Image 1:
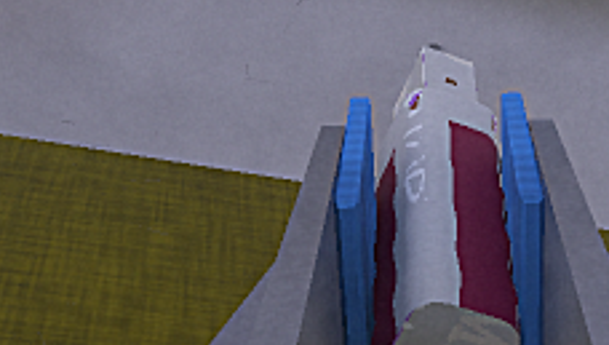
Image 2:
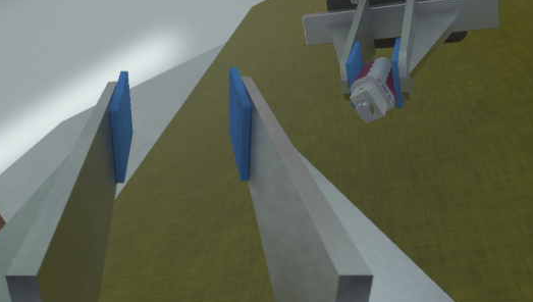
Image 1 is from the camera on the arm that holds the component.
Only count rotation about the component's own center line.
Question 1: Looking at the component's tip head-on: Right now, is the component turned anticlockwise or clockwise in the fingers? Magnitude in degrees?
anticlockwise, 25 deg

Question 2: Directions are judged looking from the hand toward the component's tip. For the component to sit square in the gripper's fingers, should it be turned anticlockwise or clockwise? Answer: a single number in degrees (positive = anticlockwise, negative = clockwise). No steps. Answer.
+25

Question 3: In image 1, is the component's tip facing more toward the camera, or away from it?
away
